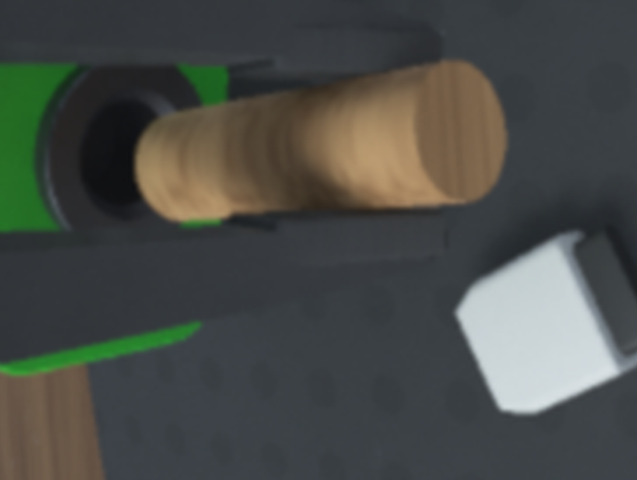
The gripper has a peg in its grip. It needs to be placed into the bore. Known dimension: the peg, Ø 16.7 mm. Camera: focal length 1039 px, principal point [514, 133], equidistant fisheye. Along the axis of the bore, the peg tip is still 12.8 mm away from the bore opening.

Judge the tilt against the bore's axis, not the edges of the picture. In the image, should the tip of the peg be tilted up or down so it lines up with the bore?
up
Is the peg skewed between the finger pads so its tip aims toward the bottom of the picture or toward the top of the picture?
Down
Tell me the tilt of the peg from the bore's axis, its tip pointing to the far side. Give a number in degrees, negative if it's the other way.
6
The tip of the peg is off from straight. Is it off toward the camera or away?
away
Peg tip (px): [181, 166]
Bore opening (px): [133, 154]
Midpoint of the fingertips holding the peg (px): [412, 143]
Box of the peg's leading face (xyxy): [136, 113, 223, 219]
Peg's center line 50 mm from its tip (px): [414, 136]
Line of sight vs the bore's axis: 36°
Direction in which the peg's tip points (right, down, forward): [-0.79, 0.09, 0.60]
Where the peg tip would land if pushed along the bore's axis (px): [134, 154]
